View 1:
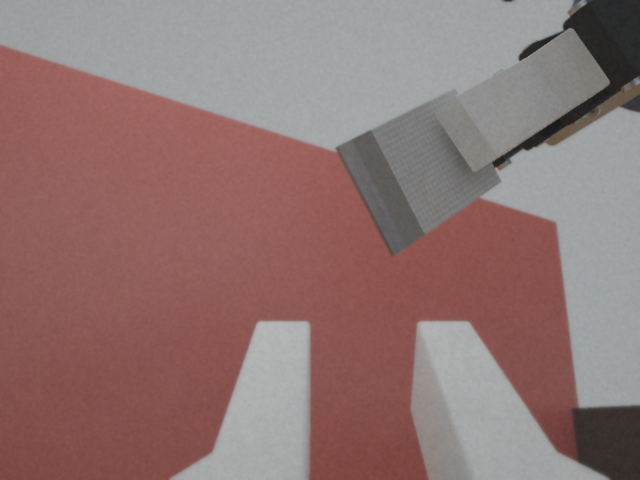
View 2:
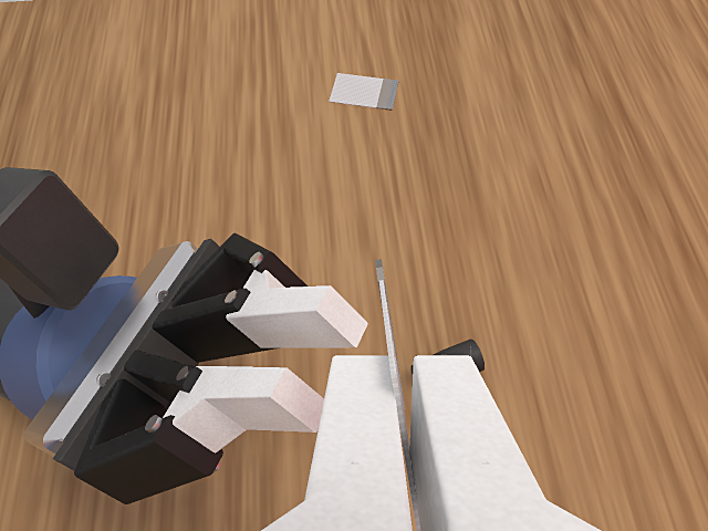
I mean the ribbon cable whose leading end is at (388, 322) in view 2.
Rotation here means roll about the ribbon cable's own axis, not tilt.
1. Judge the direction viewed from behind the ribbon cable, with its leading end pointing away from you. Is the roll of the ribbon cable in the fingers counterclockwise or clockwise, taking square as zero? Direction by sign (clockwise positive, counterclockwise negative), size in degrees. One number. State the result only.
-10
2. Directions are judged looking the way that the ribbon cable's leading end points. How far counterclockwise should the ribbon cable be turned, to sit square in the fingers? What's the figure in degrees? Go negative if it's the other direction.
-10
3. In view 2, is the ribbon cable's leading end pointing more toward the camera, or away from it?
Away
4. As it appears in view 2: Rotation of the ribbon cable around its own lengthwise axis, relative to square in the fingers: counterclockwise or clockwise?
Counterclockwise
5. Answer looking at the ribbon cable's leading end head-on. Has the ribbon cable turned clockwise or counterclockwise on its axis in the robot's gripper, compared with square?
Clockwise
